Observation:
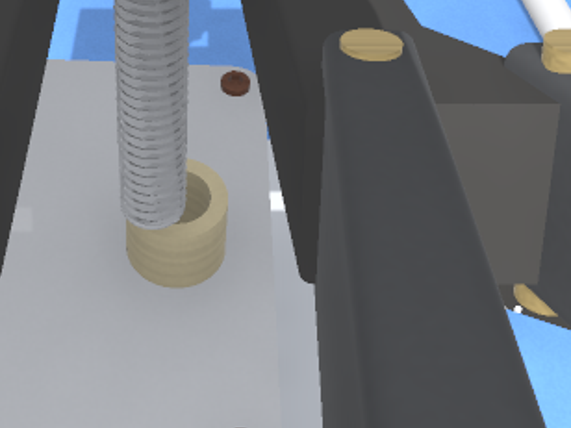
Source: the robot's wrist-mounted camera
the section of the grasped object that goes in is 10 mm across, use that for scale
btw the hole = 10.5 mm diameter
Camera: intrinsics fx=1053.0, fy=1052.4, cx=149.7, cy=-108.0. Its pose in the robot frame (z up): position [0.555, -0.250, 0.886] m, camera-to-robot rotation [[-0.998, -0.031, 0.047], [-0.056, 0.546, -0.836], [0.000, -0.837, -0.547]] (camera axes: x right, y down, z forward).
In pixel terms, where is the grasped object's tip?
(153, 205)

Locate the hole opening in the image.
(176, 196)

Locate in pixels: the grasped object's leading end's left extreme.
(121, 205)

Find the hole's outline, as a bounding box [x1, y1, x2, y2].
[142, 169, 210, 223]

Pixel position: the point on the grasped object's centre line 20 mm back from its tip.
(152, 106)

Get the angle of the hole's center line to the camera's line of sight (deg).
41

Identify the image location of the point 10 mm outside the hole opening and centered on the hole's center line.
(177, 150)

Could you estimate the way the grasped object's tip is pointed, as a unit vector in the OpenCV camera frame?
[0.01, 0.85, 0.53]

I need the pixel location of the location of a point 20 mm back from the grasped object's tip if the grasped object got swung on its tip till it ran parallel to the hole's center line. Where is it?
(153, 108)

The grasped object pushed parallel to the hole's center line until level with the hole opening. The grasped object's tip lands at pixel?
(153, 214)

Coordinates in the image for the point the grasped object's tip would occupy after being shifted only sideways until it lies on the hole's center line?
(177, 186)

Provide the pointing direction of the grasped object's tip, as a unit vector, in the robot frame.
[-0.01, 0.01, -1.00]

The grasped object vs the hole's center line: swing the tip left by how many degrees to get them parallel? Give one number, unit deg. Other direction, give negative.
0

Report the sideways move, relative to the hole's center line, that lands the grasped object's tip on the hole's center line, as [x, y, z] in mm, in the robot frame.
[-3.4, -3.8, 0.0]

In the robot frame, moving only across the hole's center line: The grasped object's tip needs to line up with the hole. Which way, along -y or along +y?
-y

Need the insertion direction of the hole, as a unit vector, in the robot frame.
[0.00, 0.00, -1.00]

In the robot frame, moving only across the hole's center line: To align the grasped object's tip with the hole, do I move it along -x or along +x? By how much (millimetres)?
3.4 mm -x

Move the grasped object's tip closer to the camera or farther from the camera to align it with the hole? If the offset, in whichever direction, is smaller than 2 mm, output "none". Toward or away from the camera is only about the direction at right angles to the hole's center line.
farther

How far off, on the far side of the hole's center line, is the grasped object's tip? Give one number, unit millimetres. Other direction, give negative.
-3.7
